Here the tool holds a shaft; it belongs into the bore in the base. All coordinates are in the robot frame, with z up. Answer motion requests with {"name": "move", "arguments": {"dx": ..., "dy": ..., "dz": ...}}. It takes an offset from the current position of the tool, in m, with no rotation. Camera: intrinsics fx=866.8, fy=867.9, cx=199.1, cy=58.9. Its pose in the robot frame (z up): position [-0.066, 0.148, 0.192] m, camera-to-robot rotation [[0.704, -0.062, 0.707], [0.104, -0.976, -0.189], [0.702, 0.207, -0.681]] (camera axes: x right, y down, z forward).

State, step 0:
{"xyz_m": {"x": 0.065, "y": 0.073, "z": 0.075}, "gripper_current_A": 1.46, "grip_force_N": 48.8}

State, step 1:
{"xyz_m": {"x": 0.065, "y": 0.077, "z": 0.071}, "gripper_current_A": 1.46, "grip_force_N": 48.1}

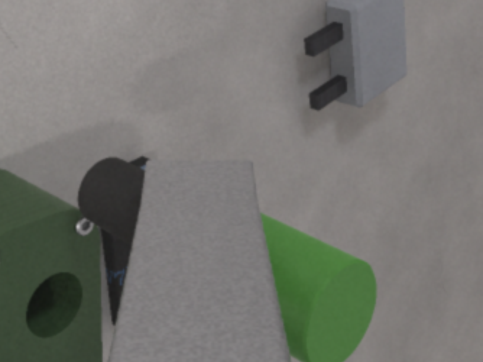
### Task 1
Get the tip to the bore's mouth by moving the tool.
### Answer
{"name": "move", "arguments": {"dx": -0.008, "dy": -0.030, "dz": -0.004}}

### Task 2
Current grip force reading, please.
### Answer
48.1 N
